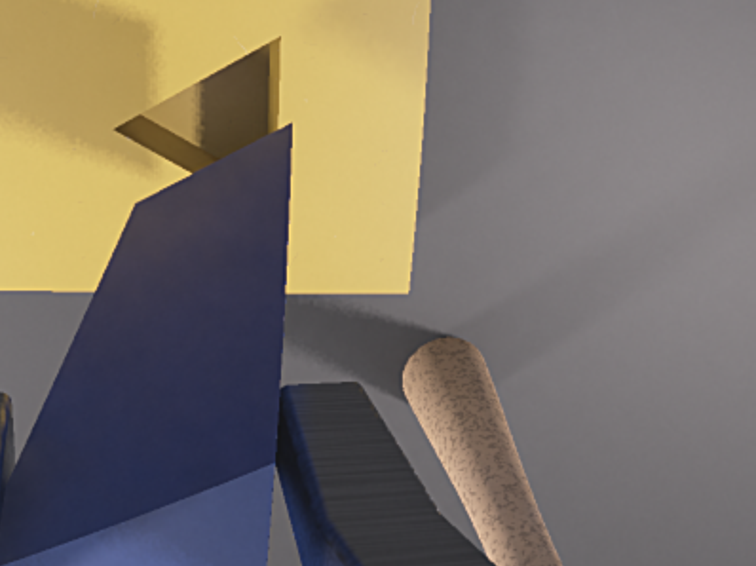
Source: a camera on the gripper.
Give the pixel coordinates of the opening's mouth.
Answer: (223,129)
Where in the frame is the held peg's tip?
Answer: (237,207)
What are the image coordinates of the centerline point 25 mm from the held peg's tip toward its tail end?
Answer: (227,266)
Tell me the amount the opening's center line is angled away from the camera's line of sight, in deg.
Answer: 16
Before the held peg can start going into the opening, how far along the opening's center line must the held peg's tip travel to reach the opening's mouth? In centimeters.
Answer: 3.09 cm
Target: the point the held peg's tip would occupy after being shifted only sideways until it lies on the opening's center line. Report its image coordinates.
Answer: (231,180)
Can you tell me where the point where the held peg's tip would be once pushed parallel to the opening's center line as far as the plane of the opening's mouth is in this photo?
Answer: (228,153)
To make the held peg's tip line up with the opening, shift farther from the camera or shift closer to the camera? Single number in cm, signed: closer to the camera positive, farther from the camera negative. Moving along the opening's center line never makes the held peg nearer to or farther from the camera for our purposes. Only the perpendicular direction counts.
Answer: 0.48
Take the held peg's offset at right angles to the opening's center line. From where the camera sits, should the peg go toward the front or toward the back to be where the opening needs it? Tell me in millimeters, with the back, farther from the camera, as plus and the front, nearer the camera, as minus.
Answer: -4.8 mm
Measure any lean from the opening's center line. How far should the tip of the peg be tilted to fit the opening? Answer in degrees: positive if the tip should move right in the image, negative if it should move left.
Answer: -7°
